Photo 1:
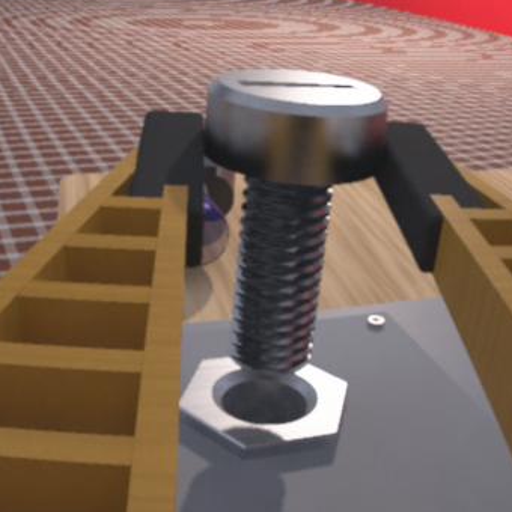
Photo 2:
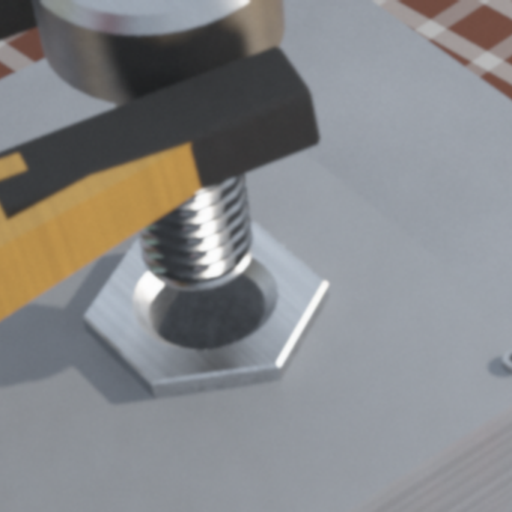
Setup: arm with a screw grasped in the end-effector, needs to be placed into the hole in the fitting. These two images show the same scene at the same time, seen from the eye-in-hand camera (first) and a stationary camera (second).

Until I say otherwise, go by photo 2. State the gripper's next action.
It's lined up and straight, so guide it straight in.
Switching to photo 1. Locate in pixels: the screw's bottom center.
(268, 355)
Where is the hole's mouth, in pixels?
(265, 394)
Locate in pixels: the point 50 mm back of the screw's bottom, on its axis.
(298, 94)
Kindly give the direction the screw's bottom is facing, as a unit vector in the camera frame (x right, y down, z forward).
[-0.09, 0.96, 0.27]
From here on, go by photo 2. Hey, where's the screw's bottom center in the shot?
(198, 253)
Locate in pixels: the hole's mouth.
(205, 298)
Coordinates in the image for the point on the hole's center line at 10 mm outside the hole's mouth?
(197, 246)
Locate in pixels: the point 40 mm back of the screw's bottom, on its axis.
(163, 23)
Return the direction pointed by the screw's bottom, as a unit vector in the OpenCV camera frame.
[0.01, 0.66, 0.75]
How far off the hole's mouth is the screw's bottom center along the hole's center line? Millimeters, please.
8.8 mm
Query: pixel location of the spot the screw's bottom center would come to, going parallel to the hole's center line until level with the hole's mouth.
(205, 298)
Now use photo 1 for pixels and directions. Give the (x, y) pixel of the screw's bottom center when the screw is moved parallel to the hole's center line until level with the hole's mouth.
(265, 394)
